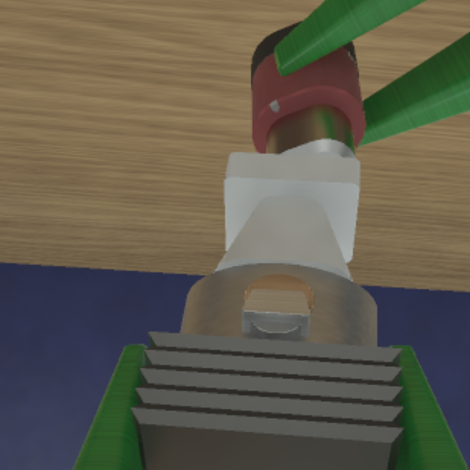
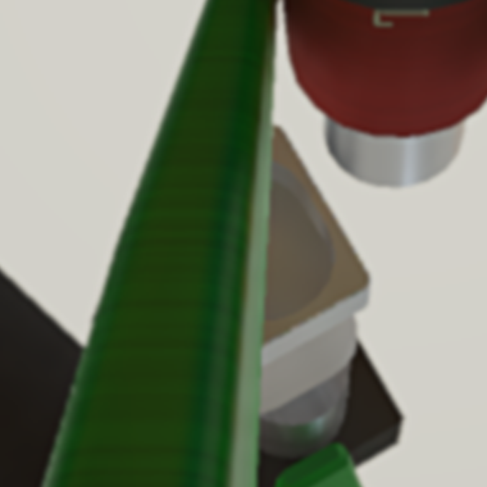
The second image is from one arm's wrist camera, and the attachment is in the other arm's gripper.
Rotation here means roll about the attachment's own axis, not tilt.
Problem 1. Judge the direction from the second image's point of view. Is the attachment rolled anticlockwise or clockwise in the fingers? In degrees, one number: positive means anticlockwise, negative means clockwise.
0
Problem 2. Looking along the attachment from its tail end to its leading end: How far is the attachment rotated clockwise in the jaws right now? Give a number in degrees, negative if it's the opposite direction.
0
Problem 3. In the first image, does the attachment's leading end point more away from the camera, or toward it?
Away
